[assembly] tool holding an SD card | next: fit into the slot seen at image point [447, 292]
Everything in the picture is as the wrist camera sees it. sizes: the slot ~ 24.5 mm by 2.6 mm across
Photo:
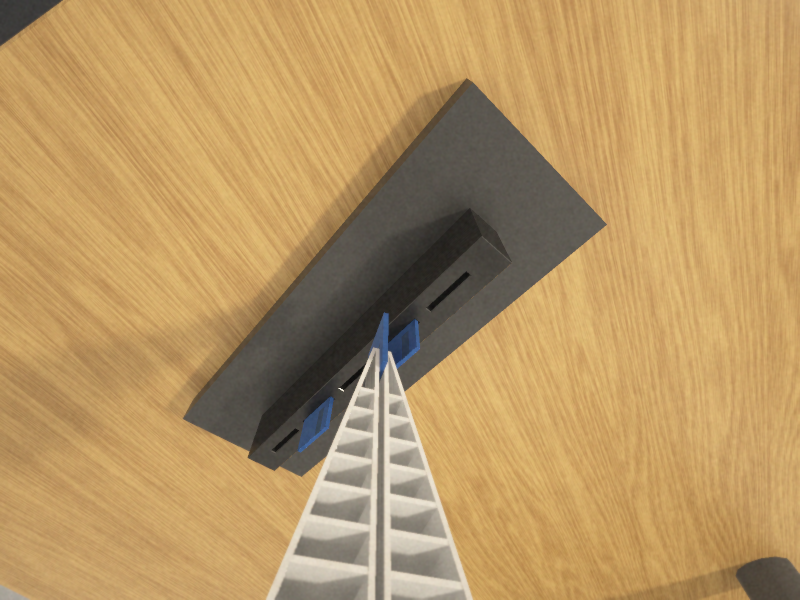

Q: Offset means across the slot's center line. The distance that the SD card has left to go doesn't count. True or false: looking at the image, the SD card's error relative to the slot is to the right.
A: False

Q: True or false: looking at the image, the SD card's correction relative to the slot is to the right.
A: True

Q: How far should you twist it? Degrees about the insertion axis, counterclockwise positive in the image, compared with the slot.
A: -23

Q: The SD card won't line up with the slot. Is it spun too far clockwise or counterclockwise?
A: It's spun 23° too far counterclockwise.

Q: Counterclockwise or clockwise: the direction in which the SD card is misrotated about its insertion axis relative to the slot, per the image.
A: counterclockwise

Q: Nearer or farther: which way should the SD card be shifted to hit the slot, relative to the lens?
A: Nearer

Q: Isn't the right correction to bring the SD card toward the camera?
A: Yes
